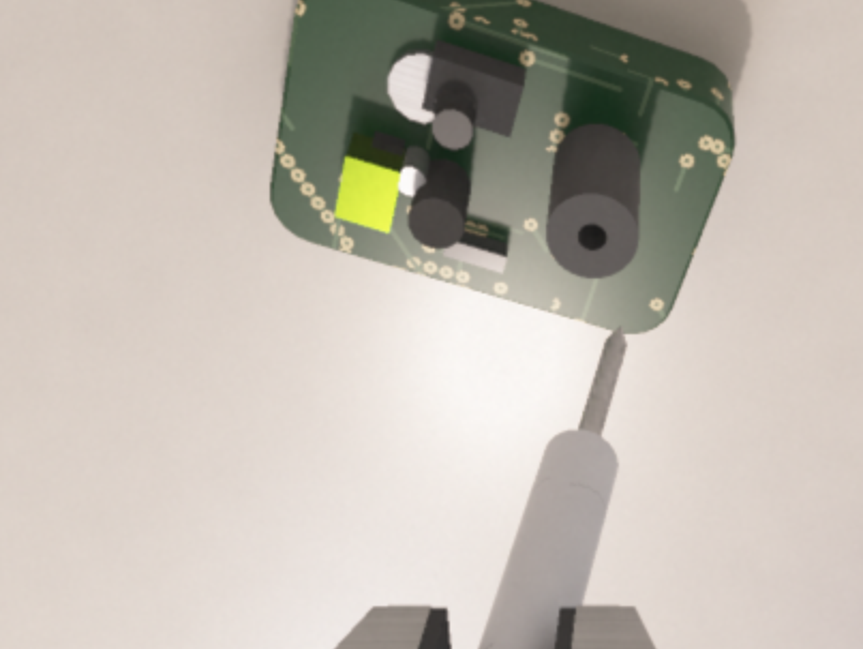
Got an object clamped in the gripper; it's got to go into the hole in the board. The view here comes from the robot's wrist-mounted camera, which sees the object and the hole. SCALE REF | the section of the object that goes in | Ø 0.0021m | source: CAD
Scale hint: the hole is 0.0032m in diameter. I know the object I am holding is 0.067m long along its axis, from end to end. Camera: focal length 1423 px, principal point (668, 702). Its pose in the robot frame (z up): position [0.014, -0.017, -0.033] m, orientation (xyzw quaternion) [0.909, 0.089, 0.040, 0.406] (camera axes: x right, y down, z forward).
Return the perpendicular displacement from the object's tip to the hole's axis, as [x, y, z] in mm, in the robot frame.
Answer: [-2.7, -6.3, 0.0]
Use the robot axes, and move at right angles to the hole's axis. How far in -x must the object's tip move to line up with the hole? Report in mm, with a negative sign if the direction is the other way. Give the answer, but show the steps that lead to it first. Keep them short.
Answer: Move right ≈ -3.4 mm, along [0.99, 0.11, 0.00]
Move away from the camera ≈ 5.9 mm, along [0.11, -0.99, 0.00]
x: -3.4 × 0.99 + 5.9 × 0.11 = -2.7 mm
Answer: +2.7
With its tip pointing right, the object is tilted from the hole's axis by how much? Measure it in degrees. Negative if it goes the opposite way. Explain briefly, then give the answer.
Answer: Tip at (620, 328)
30 mm back along its center line: (565, 512)
If it were straight, that would be at (612, 539)
The difference has a component of 48.2 px left
At about 12.52 px/mm, that's 48.2 / 12.52 = 3.8 mm
Its tail end leans asin(3.8 / 30) = 7° that way, so its tip points right
Answer: +7
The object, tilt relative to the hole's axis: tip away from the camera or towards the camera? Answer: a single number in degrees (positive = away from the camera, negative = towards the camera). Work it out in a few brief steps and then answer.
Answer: Tip at (620, 328)
30 mm back along its center line: (565, 512)
If it were straight, that would be at (612, 539)
The difference has a component of 21.1 px towards the camera
At about 9.48 px/mm, that's 21.1 / 9.48 = 2.2 mm
Its tail end leans asin(2.2 / 30) = 4° that way, so its tip points away from the camera
Answer: +4
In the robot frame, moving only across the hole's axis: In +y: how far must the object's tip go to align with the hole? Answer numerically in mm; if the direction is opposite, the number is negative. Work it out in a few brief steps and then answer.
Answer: Move right ≈ -3.4 mm, along [0.99, 0.11, 0.00]
Move away from the camera ≈ 5.9 mm, along [0.11, -0.99, 0.00]
y: -3.4 × 0.11 + 5.9 × -0.99 = -6.2 mm
Answer: -6.2
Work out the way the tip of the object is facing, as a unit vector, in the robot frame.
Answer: [0.14, -0.06, -0.99]
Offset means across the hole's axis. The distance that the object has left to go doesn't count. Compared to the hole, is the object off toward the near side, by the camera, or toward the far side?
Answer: Toward the near side, 5.9 mm.
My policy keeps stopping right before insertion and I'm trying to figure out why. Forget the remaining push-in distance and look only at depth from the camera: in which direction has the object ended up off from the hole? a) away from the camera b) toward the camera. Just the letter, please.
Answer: b
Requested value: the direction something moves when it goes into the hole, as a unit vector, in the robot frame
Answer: [0.00, 0.00, -1.00]
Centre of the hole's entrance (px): (592, 237)
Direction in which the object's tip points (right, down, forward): [0.12, -0.68, 0.72]
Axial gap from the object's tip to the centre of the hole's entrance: 26.1 mm
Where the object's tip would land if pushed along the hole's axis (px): (626, 189)
